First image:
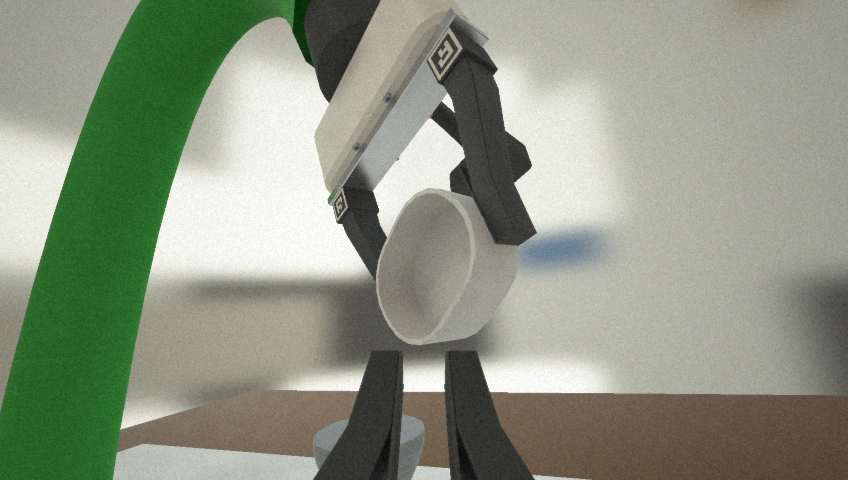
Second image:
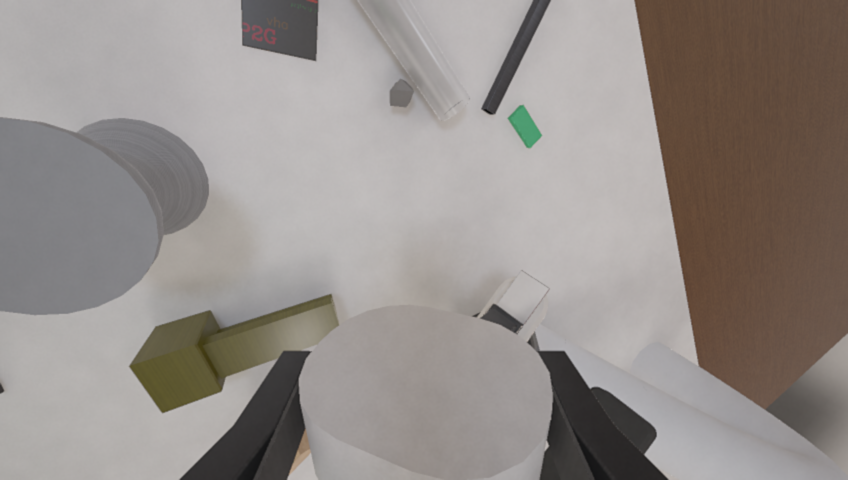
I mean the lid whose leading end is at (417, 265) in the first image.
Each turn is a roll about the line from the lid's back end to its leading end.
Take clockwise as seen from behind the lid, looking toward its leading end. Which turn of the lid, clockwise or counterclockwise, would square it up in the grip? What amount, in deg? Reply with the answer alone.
22.7° counterclockwise
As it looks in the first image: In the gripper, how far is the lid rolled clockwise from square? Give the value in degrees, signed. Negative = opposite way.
-22.7
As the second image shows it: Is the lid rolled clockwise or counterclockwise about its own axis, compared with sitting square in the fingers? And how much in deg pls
22.7° clockwise
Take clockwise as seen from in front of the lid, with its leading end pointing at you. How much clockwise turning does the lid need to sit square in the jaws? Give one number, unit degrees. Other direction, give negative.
+22.7
